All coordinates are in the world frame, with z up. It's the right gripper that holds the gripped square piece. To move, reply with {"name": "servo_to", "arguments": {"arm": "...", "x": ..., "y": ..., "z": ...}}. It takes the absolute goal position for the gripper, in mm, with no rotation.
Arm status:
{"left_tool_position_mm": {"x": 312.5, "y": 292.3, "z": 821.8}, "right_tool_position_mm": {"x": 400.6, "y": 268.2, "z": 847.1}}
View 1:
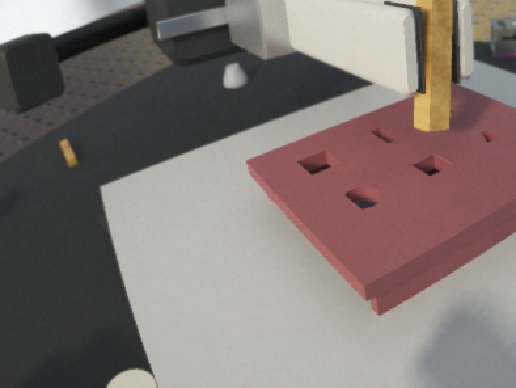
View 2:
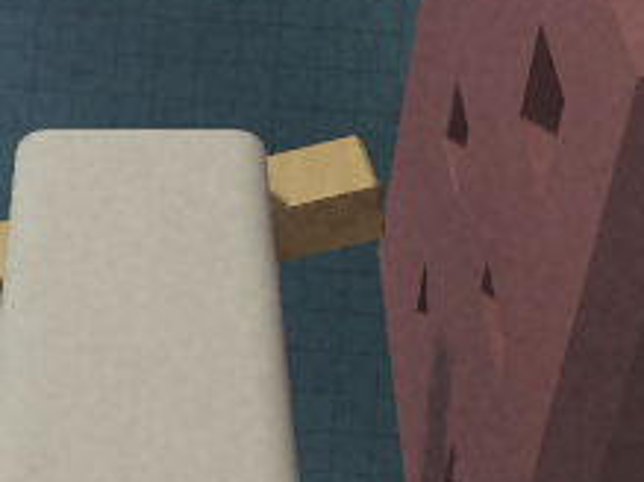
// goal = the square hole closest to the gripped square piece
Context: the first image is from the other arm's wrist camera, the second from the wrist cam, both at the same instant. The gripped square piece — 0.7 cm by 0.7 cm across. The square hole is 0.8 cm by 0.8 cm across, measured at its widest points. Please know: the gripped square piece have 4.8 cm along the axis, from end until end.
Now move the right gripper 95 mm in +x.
{"name": "servo_to", "arguments": {"arm": "right", "x": 495.6, "y": 268.2, "z": 847.1}}
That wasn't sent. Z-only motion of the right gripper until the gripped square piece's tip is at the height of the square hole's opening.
{"name": "servo_to", "arguments": {"arm": "right", "x": 400.6, "y": 268.2, "z": 839.1}}
